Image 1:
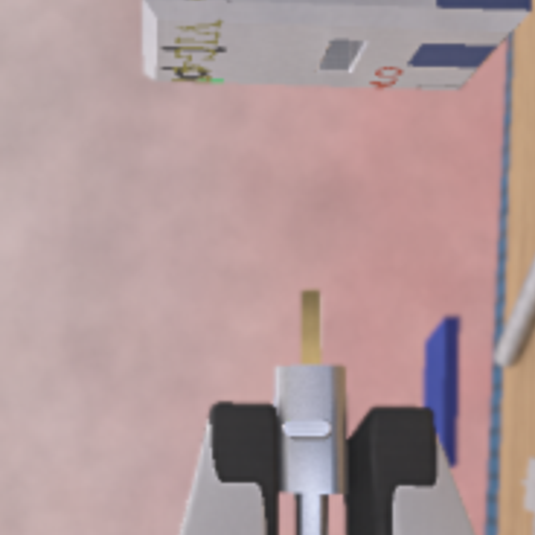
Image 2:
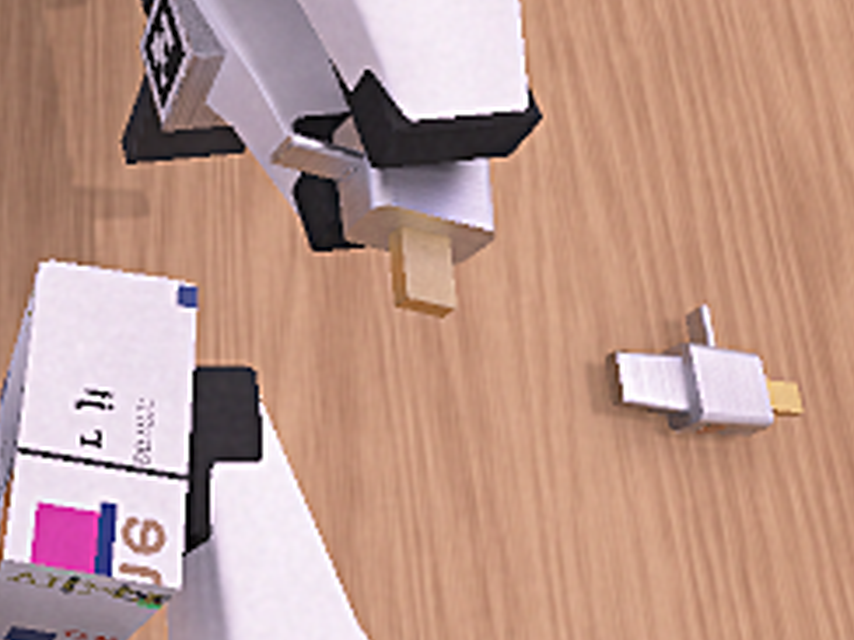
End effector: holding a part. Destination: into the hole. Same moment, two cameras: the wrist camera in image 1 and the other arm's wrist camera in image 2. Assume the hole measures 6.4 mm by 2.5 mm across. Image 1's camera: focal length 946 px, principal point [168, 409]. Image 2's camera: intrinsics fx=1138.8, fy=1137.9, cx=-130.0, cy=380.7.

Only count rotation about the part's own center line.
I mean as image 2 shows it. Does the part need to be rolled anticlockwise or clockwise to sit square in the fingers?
anticlockwise
